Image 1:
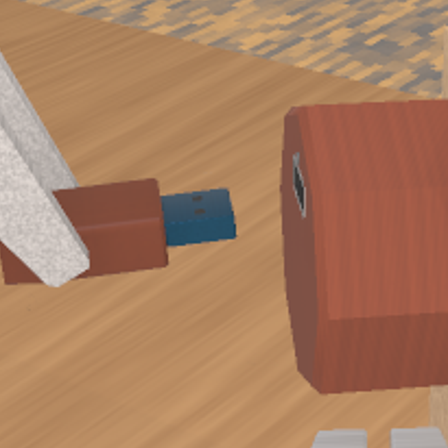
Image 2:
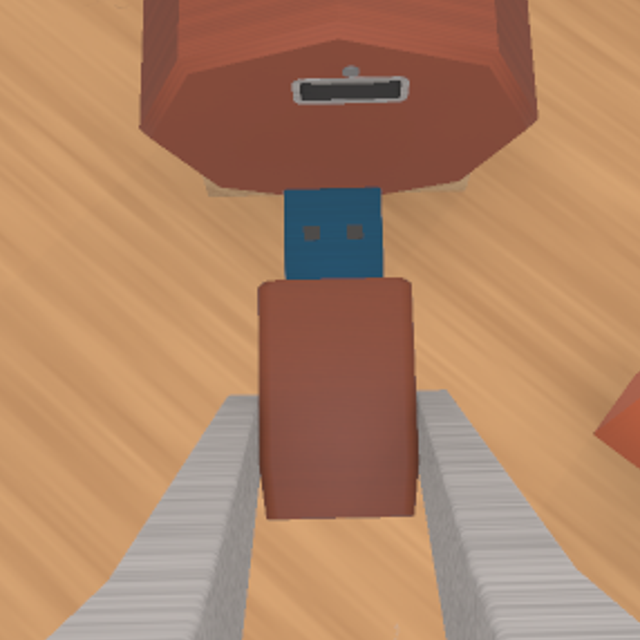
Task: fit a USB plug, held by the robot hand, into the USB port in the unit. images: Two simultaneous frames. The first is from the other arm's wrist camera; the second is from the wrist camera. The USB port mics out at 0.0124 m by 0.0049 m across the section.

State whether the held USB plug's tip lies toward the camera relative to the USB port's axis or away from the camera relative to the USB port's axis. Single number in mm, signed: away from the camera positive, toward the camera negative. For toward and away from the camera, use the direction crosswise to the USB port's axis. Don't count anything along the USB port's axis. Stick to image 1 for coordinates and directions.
+5
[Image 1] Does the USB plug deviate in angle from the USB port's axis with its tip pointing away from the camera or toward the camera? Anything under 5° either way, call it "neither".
neither
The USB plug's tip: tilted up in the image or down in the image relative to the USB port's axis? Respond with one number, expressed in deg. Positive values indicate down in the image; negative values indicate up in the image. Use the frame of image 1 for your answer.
-4
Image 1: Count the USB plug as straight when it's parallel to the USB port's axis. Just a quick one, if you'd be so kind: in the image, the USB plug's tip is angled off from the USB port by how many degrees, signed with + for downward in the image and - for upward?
-4°
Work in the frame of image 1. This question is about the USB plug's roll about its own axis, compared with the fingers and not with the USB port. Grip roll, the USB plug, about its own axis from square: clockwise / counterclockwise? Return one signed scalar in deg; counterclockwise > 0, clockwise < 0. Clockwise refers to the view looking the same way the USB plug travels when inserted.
0
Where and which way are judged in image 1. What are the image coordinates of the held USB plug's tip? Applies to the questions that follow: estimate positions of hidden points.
x=232, y=212
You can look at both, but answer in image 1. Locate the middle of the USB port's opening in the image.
x=298, y=185
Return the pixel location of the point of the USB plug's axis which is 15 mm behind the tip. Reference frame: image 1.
x=145, y=223
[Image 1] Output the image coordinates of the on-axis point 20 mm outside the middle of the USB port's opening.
x=182, y=192
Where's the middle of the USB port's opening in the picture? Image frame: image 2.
x=350, y=90
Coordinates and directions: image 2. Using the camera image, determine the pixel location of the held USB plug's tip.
x=332, y=193
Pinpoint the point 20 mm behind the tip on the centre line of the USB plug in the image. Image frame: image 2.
x=336, y=352
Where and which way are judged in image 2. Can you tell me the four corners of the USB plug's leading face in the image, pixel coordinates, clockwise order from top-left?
x=283, y=188, x=381, y=186, x=379, y=197, x=285, y=199
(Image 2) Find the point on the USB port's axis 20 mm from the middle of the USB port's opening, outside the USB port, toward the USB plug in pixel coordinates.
x=355, y=243
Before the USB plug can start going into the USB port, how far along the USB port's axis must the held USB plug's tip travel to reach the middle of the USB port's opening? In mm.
11 mm
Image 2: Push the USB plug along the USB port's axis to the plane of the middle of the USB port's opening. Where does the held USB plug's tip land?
x=330, y=111
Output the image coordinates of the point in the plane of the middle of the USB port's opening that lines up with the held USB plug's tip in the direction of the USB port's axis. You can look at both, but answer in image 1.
x=296, y=208
